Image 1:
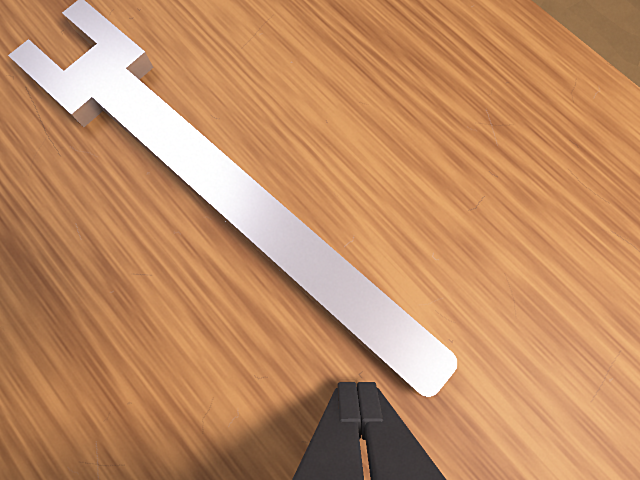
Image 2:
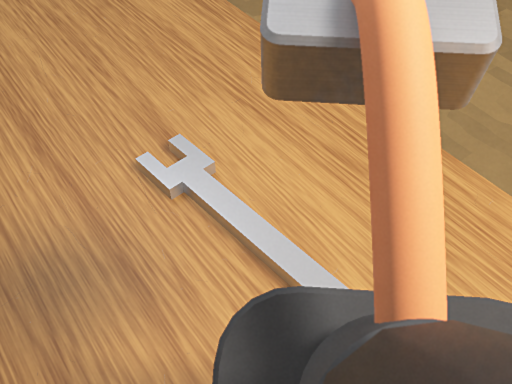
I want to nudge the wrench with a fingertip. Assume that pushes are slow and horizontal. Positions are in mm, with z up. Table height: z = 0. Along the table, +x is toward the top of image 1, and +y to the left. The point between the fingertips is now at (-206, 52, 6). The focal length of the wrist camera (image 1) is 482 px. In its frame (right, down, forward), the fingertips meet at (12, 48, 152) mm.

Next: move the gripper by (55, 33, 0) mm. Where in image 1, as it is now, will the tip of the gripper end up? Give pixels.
(258, 224)

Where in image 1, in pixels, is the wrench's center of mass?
(207, 172)

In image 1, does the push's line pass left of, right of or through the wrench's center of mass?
Right of it

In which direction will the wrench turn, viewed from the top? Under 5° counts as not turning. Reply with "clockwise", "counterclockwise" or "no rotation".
counterclockwise
